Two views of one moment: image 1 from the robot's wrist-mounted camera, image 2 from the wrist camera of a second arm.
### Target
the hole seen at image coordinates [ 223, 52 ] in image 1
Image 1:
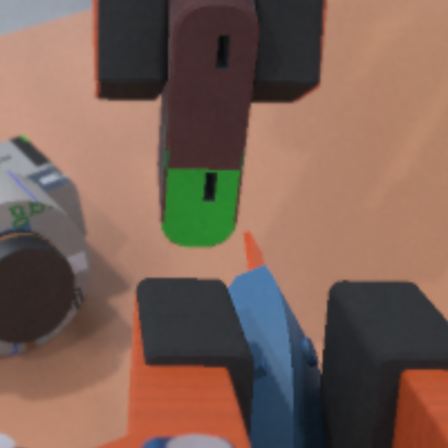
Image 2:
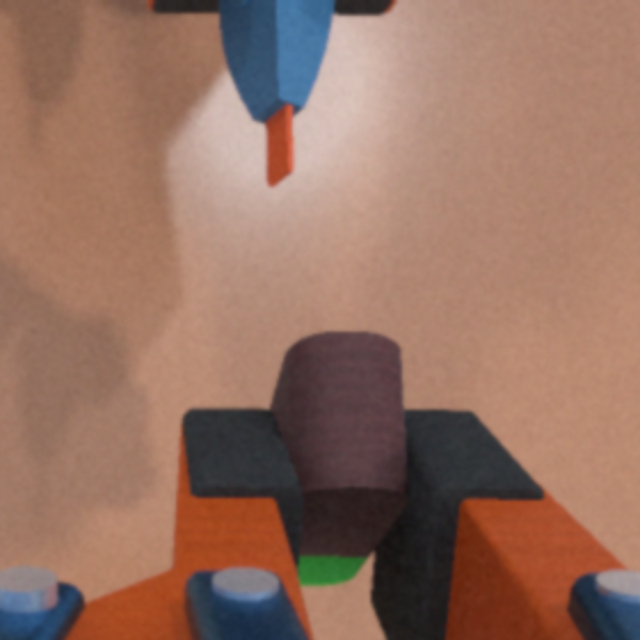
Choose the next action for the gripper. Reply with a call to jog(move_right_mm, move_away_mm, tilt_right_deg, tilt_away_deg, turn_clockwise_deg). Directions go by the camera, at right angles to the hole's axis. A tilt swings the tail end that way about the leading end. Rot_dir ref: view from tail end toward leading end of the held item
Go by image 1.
jog(-0.4, -11.7, 0, 0, 29)

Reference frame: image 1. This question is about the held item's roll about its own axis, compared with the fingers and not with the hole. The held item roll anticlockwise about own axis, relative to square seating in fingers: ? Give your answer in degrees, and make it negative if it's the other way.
29.2

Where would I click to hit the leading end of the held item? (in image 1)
(253, 243)

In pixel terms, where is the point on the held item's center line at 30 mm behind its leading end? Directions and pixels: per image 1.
(276, 409)

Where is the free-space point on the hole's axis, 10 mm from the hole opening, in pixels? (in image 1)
(228, 91)

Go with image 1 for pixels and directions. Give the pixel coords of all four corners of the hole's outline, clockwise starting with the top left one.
(219, 36), (229, 36), (226, 68), (216, 68)

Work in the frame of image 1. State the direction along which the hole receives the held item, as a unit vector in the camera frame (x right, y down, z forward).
[0.00, -0.71, 0.70]

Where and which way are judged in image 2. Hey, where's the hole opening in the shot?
(327, 358)

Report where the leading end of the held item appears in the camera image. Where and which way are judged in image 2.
(280, 178)

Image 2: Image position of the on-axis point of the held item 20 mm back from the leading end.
(276, 29)

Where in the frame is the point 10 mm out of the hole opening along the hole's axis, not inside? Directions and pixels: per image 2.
(324, 269)

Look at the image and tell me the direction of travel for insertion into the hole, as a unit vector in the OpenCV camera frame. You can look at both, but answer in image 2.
[0.00, 0.97, -0.25]

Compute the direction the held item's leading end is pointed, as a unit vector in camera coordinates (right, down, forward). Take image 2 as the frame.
[0.00, 0.97, -0.25]

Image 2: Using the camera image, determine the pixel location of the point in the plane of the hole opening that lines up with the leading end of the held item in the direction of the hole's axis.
(285, 399)

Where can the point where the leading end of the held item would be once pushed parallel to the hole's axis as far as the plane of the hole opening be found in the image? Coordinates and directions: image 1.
(236, 126)

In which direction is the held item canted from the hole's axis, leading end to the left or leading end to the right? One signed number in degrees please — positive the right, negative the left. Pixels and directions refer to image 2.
0.0
